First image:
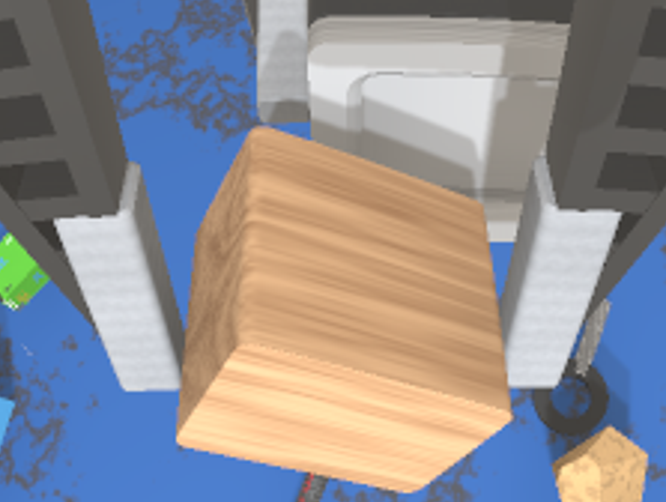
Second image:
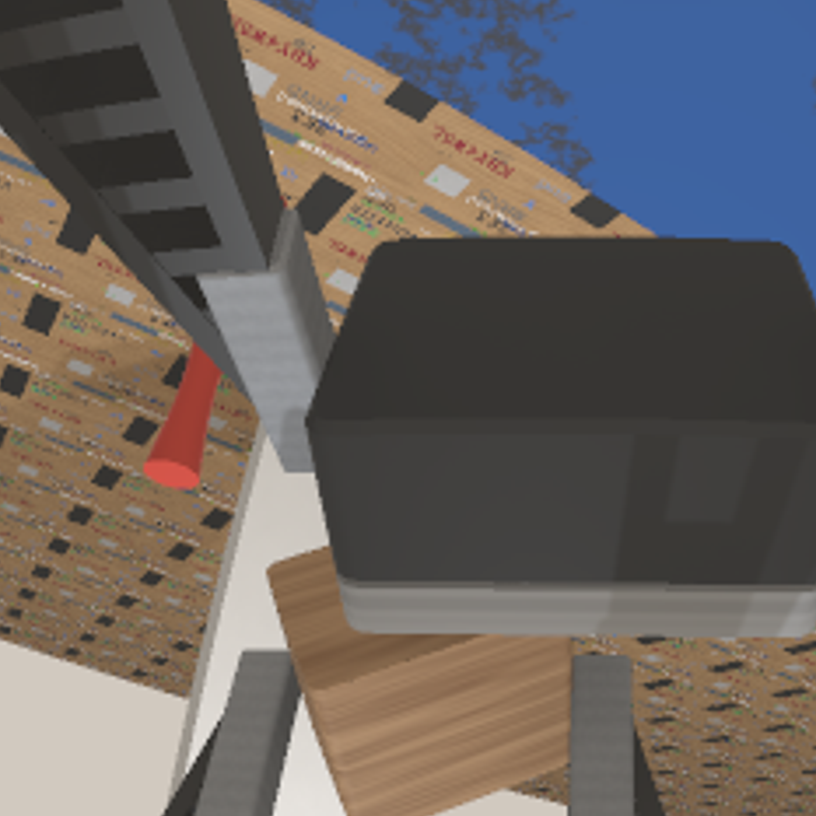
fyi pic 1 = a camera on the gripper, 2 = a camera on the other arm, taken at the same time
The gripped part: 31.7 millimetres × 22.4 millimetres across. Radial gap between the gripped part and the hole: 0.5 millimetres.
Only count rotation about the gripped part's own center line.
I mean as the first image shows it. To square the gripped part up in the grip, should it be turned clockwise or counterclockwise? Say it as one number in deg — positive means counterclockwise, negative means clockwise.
26
